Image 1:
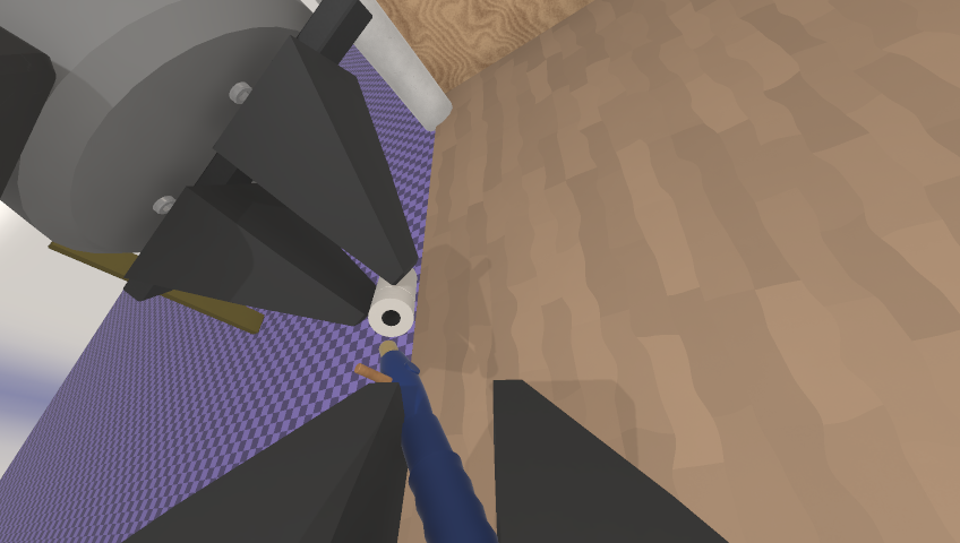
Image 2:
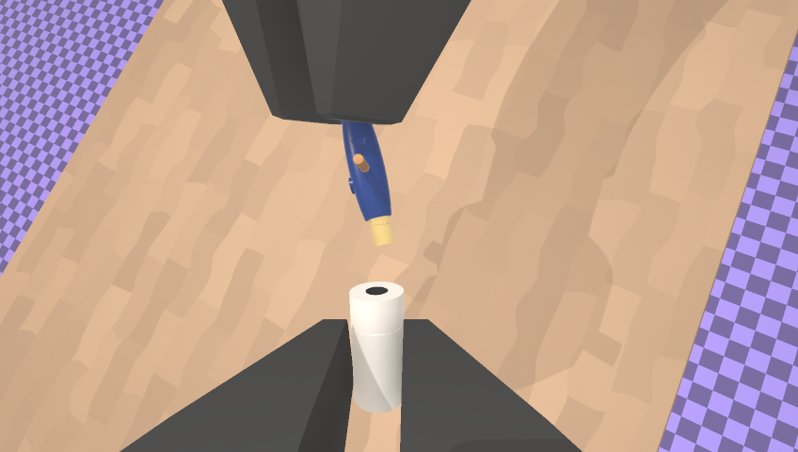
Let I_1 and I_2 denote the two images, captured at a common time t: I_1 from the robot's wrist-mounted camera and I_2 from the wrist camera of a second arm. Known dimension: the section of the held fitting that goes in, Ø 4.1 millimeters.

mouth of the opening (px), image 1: [391, 318]
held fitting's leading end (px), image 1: [387, 347]
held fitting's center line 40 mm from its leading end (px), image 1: [443, 492]
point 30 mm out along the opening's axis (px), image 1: [375, 403]
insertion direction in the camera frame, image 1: [-0.11, -0.41, 0.91]
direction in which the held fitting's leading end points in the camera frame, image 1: [-0.40, -0.36, 0.84]
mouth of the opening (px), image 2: [376, 290]
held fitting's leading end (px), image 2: [384, 244]
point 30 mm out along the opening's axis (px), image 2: [372, 140]
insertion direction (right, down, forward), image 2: [0.02, 0.99, 0.17]
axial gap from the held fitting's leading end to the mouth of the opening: 9 mm
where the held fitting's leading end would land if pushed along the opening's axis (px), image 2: [385, 288]
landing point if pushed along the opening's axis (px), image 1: [391, 326]
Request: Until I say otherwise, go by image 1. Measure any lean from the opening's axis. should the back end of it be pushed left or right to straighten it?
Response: left
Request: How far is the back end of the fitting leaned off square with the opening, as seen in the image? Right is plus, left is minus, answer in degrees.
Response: 16°
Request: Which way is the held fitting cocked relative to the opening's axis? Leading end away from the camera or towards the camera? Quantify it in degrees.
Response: away, 5°
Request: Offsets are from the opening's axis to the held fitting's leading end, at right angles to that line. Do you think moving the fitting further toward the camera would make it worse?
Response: No
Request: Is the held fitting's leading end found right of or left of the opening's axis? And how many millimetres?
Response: 0 mm
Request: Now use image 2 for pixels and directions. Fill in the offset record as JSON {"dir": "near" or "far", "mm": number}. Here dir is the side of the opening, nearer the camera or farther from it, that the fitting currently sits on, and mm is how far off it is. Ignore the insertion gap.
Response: {"dir": "far", "mm": 1}
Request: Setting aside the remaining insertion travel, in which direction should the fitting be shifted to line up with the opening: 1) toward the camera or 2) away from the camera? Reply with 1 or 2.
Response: 1
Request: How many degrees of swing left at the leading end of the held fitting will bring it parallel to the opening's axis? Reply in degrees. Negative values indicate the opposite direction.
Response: 11
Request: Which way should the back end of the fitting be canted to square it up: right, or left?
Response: It should be canted right.
